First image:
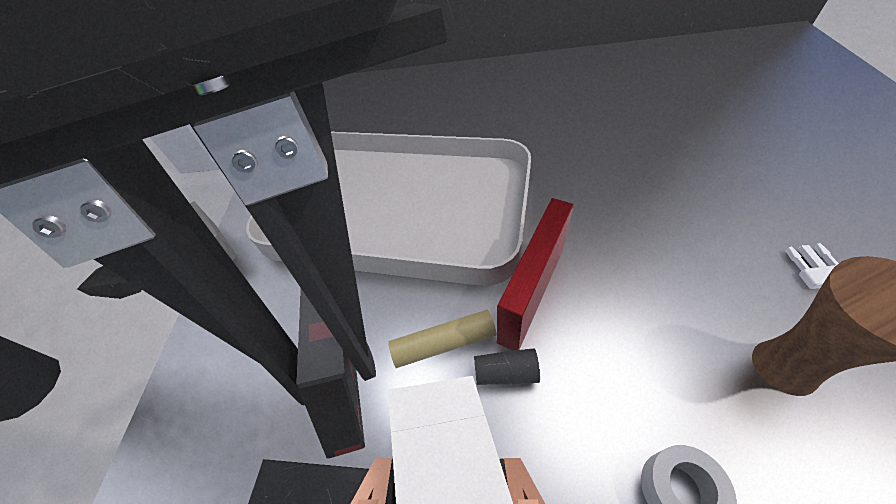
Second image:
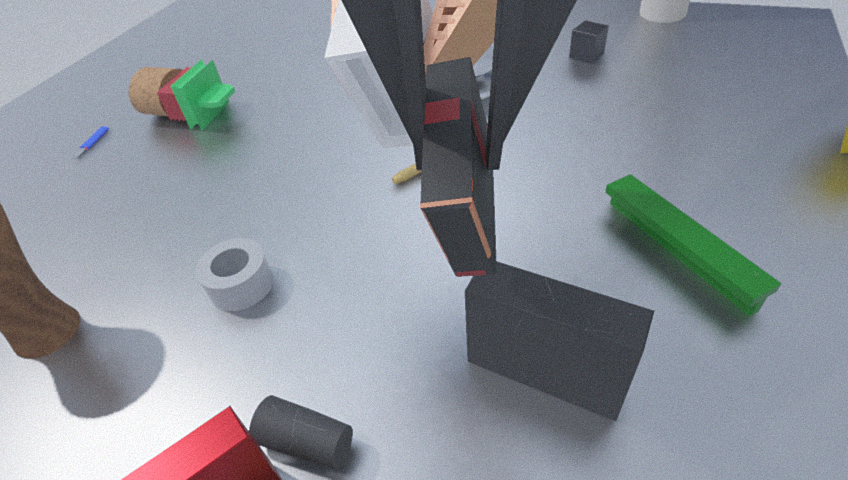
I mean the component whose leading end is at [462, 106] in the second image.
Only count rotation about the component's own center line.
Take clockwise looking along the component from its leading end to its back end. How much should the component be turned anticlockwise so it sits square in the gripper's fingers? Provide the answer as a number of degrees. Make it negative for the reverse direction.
12
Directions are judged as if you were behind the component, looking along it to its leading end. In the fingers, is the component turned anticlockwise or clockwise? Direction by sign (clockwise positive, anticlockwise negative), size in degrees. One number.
-12
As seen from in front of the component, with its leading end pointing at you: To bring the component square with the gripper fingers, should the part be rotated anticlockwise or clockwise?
anticlockwise
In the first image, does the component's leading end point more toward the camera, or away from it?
toward
